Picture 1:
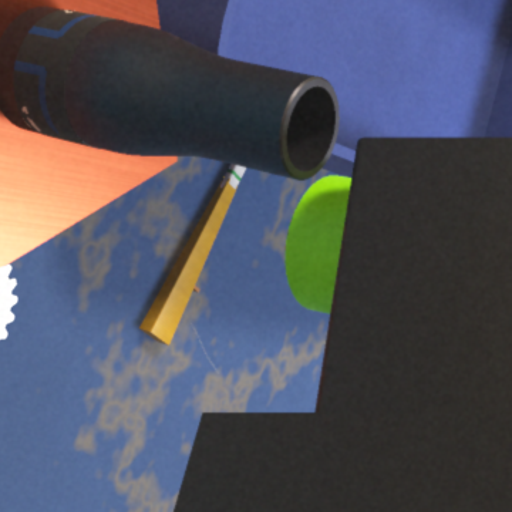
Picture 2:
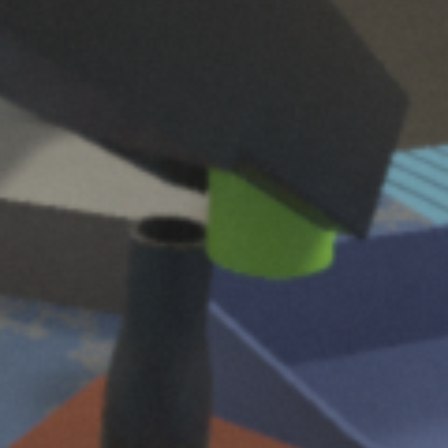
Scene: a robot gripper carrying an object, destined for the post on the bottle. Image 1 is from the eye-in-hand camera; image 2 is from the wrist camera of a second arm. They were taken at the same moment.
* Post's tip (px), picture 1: x=311, y=129
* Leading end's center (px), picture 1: x=323, y=242
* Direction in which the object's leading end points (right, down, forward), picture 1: [-0.87, -0.14, 0.47]
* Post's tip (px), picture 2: x=172, y=230
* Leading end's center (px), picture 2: x=269, y=254
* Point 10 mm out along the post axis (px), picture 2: x=178, y=166
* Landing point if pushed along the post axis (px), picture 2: x=268, y=259
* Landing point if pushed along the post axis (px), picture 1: x=318, y=241
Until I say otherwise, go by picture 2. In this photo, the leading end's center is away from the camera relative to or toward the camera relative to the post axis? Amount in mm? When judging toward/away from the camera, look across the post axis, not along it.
Toward, 6.6 mm
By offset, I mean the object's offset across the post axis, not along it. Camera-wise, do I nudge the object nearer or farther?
farther
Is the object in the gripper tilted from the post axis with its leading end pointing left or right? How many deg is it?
Right, 4°
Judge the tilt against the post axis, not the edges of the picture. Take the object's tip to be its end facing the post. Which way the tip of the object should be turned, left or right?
It should be turned to the left.
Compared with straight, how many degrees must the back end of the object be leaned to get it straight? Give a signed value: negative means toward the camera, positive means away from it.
-2°
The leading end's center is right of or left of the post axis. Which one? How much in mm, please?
Right, 14.0 mm
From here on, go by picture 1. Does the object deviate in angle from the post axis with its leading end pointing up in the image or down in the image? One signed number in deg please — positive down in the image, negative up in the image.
4
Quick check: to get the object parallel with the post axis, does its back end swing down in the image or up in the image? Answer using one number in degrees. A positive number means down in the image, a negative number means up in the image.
4
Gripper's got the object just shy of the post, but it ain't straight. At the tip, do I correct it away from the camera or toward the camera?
Toward
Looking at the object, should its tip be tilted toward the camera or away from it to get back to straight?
toward
